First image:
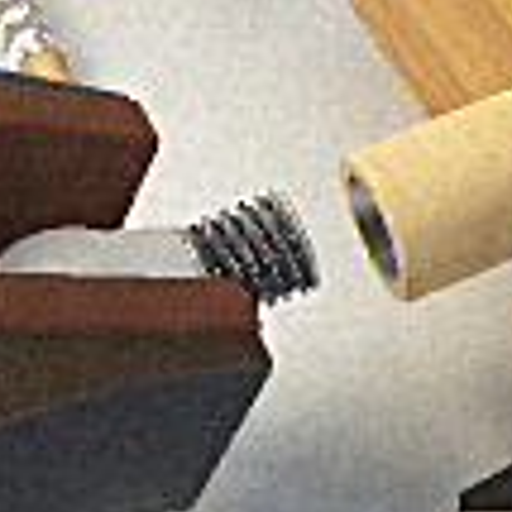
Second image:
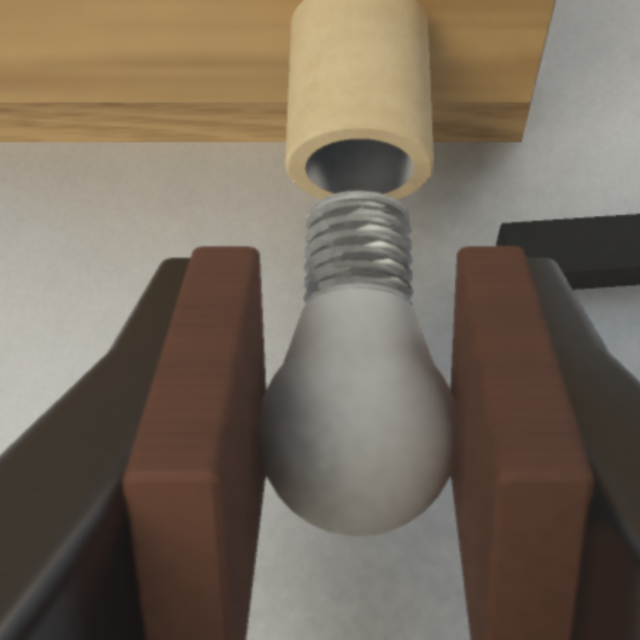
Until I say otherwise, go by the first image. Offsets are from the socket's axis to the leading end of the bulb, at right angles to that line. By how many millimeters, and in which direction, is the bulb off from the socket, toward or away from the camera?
3 mm toward the camera
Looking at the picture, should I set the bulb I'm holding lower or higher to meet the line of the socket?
lower
